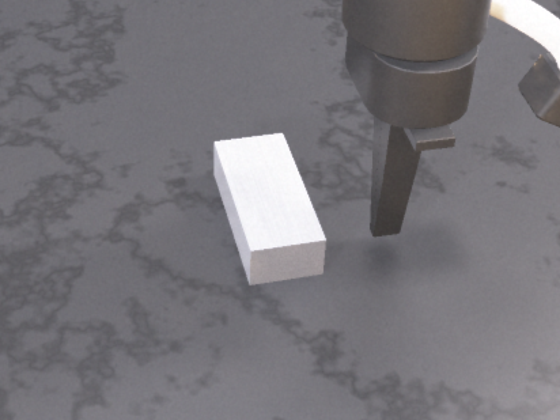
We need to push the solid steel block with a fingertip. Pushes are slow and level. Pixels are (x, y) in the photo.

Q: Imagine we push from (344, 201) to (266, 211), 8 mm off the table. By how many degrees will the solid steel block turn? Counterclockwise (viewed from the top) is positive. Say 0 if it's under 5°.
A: 0
